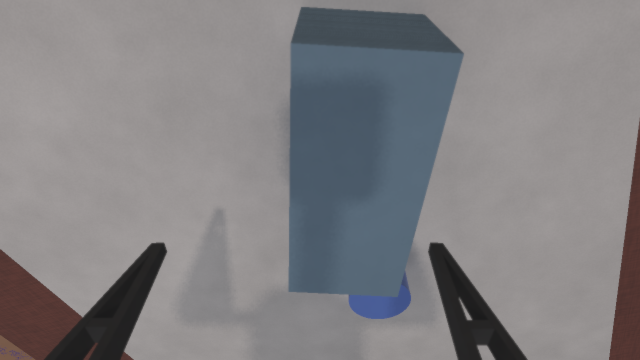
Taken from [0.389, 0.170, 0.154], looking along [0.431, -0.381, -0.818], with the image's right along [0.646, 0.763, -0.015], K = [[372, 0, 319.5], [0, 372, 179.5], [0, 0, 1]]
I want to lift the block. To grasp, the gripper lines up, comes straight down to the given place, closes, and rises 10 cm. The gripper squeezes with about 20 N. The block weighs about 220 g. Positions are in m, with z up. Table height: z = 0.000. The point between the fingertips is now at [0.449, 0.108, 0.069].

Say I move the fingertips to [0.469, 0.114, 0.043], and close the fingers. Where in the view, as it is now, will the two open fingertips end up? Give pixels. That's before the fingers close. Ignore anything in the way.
[240, 220] and [454, 219]

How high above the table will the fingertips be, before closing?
0.043 m

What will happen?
It's held firmly, and lifts cleanly.

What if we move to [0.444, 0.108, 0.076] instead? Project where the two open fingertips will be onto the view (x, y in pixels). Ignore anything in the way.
[143, 254] and [425, 255]

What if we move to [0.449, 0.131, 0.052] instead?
[225, 178] and [477, 177]

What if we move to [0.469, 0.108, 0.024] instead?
[238, 197] and [429, 197]

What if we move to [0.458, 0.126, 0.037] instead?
[243, 176] and [464, 175]

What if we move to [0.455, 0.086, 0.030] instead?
[178, 212] and [372, 211]

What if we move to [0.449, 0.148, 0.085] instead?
[241, 220] and [590, 220]

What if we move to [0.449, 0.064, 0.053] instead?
[114, 266] and [324, 267]

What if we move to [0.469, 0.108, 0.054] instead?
[224, 247] and [448, 247]
